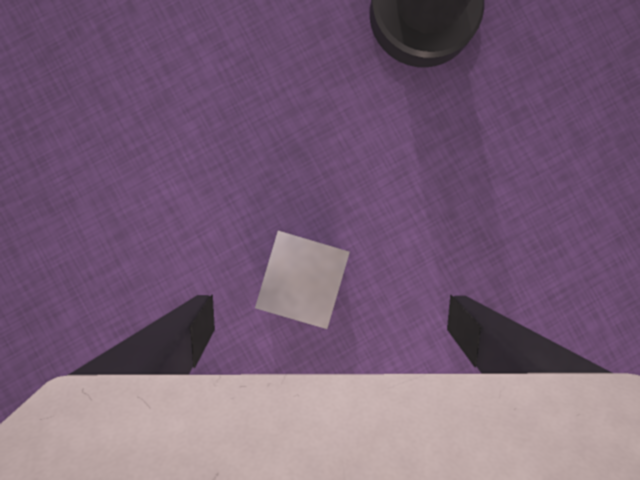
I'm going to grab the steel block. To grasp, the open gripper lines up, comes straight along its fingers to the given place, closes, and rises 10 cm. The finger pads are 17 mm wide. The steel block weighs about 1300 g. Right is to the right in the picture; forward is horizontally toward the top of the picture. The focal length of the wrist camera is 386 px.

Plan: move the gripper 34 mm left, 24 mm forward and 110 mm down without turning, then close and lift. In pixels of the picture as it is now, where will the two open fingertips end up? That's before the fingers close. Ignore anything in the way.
(205, 254) and (350, 254)

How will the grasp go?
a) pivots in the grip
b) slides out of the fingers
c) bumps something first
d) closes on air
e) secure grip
e
